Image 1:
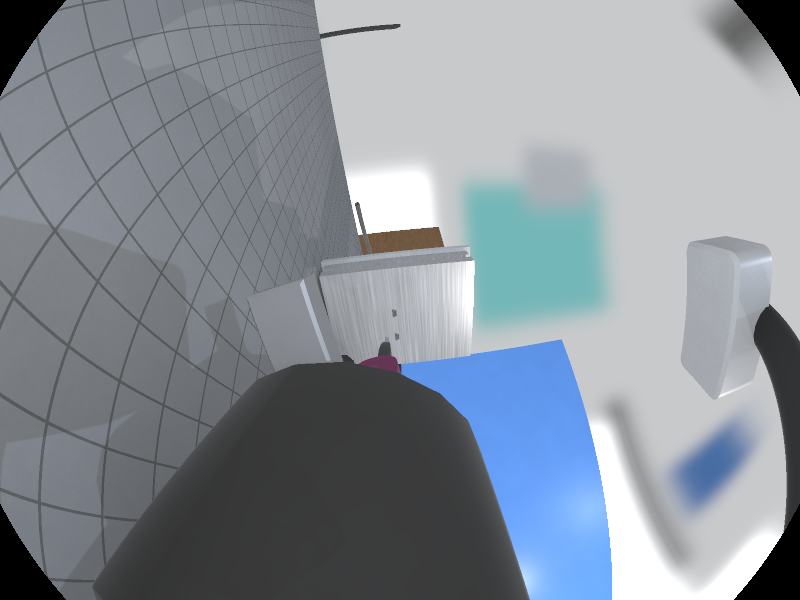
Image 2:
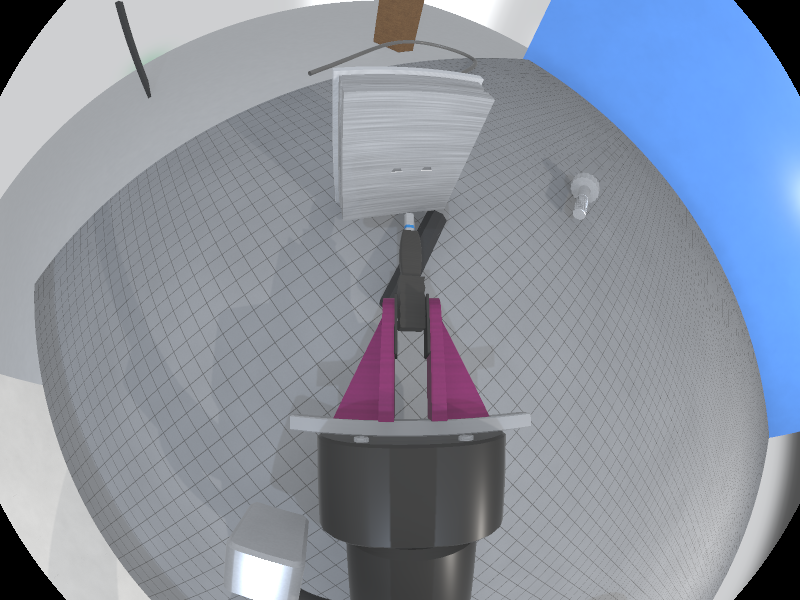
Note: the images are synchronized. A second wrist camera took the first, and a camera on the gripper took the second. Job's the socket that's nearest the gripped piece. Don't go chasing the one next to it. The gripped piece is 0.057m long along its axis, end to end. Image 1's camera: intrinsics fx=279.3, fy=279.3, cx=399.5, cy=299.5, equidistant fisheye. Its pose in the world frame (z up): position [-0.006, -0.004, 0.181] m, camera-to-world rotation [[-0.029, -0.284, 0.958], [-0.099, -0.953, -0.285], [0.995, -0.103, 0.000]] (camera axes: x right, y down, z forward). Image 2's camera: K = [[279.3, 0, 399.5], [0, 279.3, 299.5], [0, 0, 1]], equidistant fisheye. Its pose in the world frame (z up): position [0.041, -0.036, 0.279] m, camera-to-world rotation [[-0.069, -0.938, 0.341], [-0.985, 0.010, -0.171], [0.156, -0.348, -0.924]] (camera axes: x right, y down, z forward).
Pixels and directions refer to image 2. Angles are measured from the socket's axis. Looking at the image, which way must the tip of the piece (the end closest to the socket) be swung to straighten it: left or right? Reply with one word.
left
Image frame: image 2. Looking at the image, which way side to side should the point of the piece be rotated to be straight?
Left
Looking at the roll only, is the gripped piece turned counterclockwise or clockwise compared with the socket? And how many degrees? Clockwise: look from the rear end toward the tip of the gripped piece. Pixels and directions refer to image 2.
Hard to tell from this view: probably between 22° clockwise and 8° counterclockwise. I'd look again from closer, or from another side.
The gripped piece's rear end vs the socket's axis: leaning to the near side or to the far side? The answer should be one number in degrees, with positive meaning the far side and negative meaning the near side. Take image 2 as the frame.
-5
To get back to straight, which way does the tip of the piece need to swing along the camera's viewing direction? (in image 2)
Toward the camera
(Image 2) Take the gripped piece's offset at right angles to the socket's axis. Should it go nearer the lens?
Yes
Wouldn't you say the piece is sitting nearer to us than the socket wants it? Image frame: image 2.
No
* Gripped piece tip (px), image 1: [387, 340]
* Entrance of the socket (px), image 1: [394, 313]
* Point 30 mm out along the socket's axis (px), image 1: [396, 343]
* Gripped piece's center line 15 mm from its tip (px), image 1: [386, 352]
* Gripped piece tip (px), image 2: [409, 214]
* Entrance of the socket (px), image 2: [396, 170]
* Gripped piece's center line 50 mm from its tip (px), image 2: [411, 313]
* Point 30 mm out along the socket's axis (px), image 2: [413, 214]
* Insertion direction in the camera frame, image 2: [-0.26, -0.92, 0.30]
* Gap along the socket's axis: 26.6 mm
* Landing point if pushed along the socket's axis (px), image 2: [395, 176]
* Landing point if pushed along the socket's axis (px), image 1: [387, 314]
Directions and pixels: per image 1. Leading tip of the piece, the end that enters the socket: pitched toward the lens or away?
Away
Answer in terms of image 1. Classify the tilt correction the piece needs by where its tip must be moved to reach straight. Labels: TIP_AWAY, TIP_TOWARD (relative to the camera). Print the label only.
TIP_TOWARD
